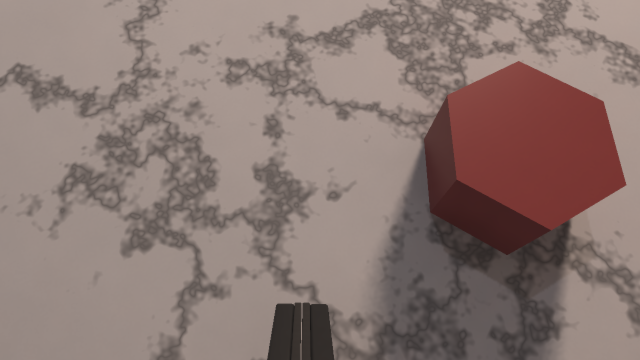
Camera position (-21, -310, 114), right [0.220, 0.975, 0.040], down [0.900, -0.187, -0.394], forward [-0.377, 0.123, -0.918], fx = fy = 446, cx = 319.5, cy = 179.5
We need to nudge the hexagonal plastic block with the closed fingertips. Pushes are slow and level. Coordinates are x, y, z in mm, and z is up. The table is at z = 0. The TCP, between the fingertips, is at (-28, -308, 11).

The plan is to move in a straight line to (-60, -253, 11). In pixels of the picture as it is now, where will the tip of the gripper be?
(485, 161)

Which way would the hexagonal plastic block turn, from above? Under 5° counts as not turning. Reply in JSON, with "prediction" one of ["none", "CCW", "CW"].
{"prediction": "CW"}

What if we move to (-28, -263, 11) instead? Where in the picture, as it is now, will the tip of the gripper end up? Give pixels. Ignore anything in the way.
(492, 290)
